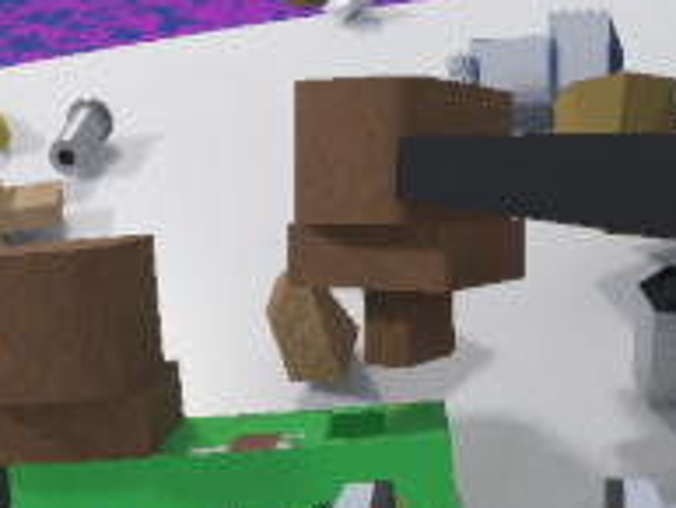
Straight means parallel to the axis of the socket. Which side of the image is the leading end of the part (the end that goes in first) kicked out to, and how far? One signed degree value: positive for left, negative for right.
4°
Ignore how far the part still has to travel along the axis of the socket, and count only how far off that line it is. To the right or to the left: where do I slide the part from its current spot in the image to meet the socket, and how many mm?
To the left, 11.7 mm
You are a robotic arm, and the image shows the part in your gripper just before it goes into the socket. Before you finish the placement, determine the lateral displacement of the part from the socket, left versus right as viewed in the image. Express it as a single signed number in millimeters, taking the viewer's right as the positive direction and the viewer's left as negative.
+11.7 mm
